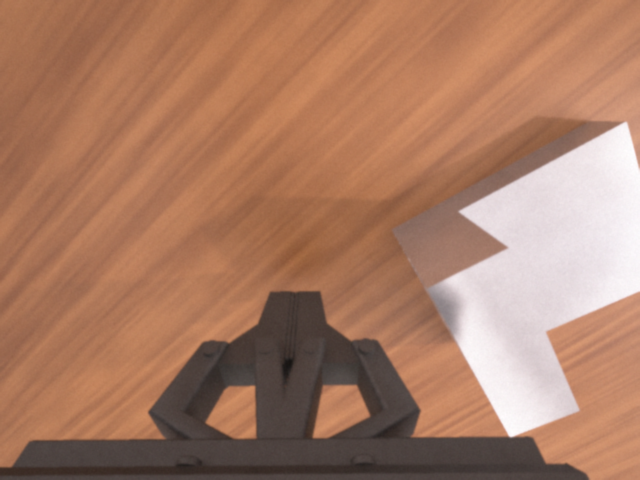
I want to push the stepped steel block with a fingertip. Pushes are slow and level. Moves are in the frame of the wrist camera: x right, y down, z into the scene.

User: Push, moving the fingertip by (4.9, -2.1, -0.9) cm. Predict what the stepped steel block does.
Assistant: It slides, and turns clockwise by about 25° (seen from above).

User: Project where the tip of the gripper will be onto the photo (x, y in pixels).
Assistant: (445, 240)

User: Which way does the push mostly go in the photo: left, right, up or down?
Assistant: right

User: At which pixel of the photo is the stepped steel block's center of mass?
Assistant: (509, 277)

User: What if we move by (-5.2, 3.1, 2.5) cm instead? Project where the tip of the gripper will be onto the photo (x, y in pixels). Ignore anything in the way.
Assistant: (177, 364)

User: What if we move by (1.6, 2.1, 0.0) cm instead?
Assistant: (341, 361)

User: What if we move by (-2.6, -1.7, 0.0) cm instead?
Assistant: (220, 253)

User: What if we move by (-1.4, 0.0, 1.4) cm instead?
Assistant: (263, 295)

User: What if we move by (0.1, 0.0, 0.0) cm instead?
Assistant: (299, 302)
